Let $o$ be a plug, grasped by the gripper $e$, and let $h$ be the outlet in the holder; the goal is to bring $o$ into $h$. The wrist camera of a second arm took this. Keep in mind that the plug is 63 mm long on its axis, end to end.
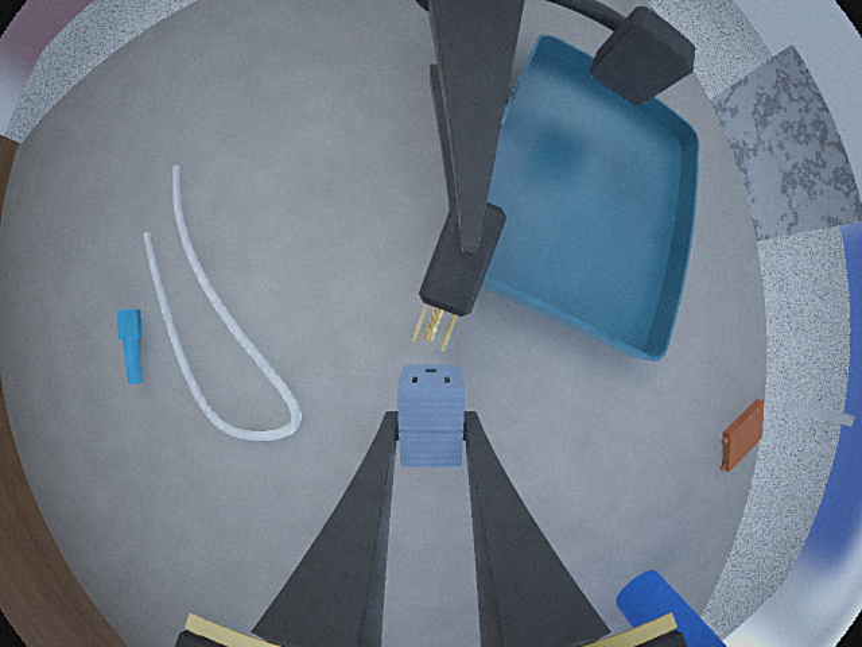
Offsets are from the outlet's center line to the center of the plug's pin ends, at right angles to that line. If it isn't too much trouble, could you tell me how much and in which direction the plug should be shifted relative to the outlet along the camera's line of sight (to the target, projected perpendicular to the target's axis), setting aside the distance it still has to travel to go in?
12.0 mm toward the camera
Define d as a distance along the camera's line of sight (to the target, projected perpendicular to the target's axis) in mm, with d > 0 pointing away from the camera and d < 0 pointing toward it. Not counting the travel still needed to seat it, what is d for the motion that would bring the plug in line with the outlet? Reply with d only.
-12.0
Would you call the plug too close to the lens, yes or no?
No
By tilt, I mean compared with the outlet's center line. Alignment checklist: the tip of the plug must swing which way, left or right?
right
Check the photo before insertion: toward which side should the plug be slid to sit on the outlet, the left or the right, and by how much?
The right, 1.4 mm
